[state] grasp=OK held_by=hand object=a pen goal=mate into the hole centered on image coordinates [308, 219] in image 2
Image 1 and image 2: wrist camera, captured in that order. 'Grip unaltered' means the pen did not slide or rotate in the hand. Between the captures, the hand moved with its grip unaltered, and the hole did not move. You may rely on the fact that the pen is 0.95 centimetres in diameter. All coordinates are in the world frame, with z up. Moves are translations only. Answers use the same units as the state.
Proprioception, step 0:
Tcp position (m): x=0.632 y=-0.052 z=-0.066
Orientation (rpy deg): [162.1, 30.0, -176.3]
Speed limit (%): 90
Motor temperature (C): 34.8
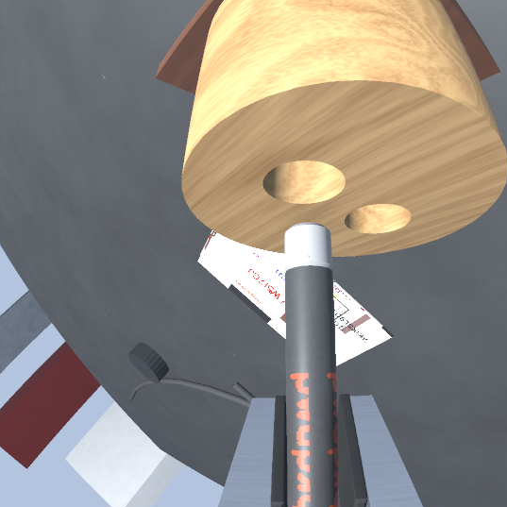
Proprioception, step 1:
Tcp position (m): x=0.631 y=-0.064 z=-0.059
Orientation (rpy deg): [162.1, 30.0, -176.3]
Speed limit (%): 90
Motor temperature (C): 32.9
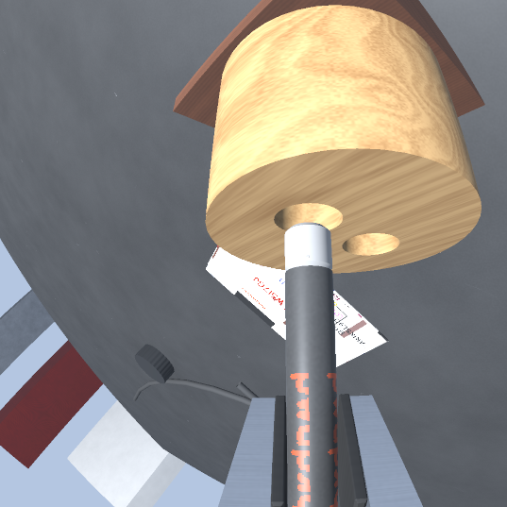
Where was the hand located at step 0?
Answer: x=0.632 y=-0.052 z=-0.066
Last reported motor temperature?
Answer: 32.9 C
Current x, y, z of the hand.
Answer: x=0.631 y=-0.064 z=-0.059
